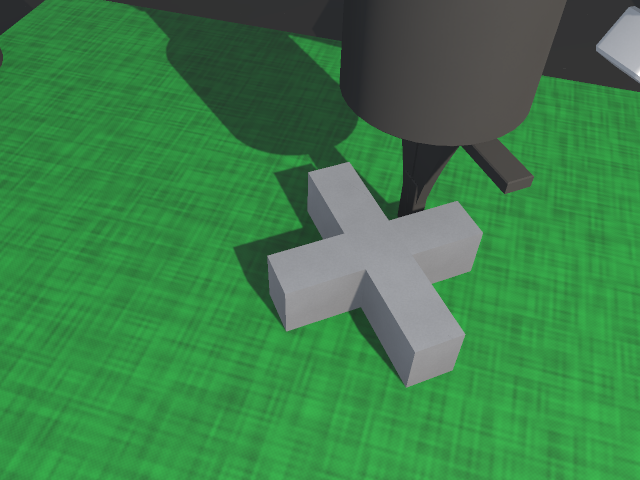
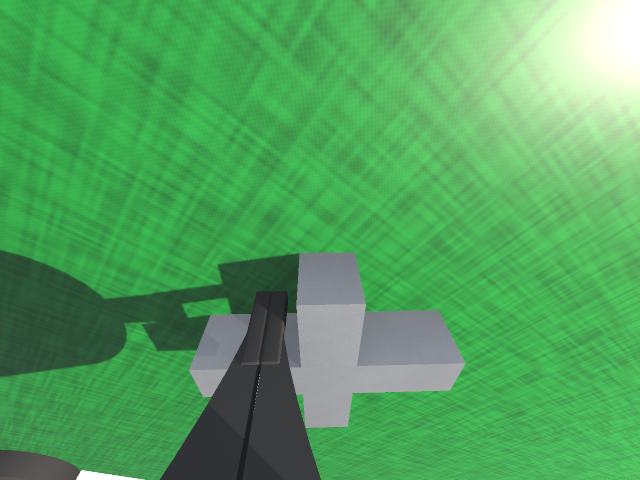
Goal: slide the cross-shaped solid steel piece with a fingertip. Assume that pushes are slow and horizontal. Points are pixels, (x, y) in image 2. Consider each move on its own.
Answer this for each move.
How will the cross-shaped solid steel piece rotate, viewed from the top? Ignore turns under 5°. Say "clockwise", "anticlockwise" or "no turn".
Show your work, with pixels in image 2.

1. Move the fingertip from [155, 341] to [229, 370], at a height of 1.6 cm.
Center of mass: [326, 351]
Looking along the push, its line passes 4.4 cm right of the center of mass.
Pushing on the right turns it counterclockwise.
Answer: anticlockwise

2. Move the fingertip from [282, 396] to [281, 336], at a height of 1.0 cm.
Center of mass: [326, 351]
Looking along the push, its line passes 2.3 cm left of the center of mass.
Pushing on the left turns it clockwise.
Answer: clockwise

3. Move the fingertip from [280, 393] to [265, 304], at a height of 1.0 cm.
Center of mass: [326, 351]
Looking along the push, its line passes 2.8 cm left of the center of mass.
Pushing on the left turns it clockwise.
Answer: clockwise
